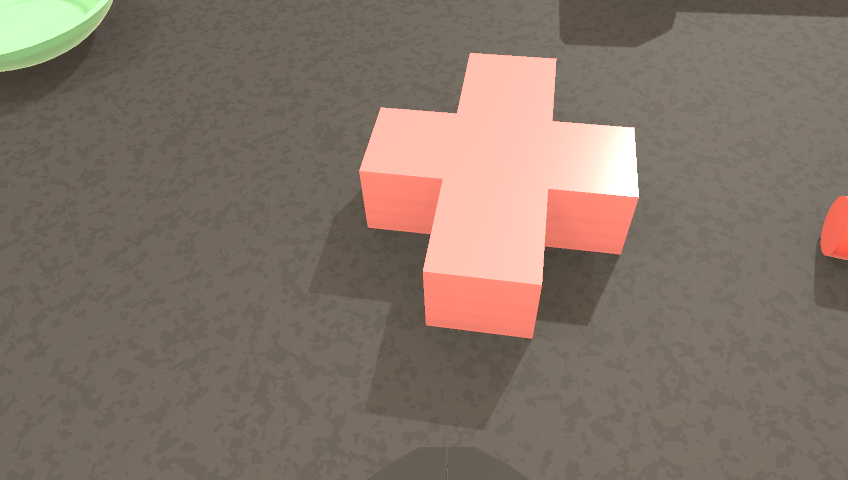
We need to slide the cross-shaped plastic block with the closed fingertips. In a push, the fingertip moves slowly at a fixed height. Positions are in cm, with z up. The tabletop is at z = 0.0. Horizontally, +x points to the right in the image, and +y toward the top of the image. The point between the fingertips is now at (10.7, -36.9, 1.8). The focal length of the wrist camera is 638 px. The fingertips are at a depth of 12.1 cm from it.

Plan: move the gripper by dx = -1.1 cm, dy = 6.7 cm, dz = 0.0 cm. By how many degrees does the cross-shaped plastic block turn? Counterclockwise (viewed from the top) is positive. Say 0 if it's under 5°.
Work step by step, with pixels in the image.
The push goes from (447, 456) to (397, 201).
In the image, it goes mostly up.
The center of mass is at (497, 178). Projected to the push's height, it's at (498, 161).
The push's line passes left of the center of mass.
Pushing up, left of the center of mass, turns it clockwise.
Answer: -20
